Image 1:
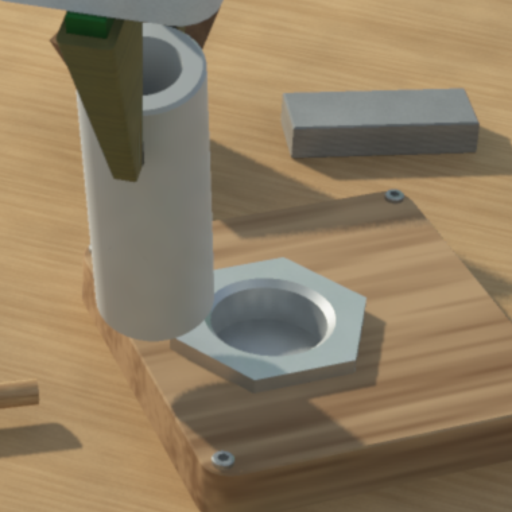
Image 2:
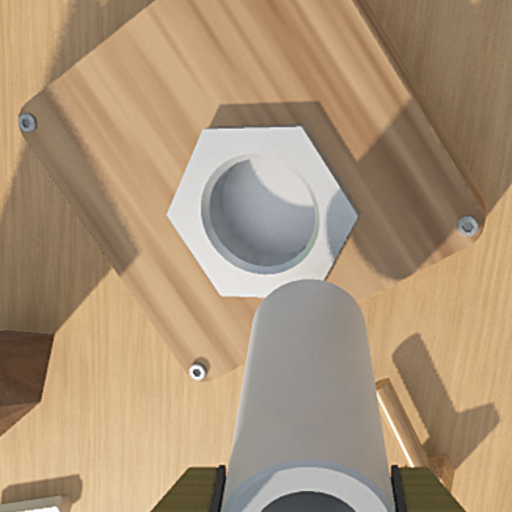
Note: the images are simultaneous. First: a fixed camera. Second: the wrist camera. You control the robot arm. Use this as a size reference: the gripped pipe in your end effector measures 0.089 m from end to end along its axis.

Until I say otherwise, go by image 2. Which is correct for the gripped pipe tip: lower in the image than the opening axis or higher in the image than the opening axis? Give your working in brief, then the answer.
Tip at (309, 332), opening at (259, 215)
Gap along the axis ≈ 15.1 mm
Pushed straight in, it lands at (322, 312)
Its miss has a component of 91.0 px toward the bottom of the picture
Scale that way ≈ 3.12 px/mm
Offset = 91.0 / 3.12 = 29.2 mm
Answer: lower

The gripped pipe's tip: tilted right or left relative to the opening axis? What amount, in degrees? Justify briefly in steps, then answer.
Tip at (309, 332)
50 mm back along its center line: (308, 425)
If it were straight, that would be at (251, 420)
The difference has a component of 55.7 px right
At about 4.23 px/mm, that's 55.7 / 4.23 = 13.2 mm
Its tail end leans asin(13.2 / 50) = 15° that way, so its tip points left
Answer: 15° left
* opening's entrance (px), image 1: (269, 316)
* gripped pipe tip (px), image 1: (155, 294)
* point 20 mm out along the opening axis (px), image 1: (273, 258)
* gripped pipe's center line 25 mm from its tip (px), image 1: (151, 235)
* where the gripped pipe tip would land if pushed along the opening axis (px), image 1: (153, 338)

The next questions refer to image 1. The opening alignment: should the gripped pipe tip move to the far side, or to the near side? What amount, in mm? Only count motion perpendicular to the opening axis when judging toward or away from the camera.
13.6 mm to the far side

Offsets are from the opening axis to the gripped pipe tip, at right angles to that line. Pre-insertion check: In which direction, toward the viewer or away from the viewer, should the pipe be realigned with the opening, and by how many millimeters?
Away from the viewer, 13.6 mm

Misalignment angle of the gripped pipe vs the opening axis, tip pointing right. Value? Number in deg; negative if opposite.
+3
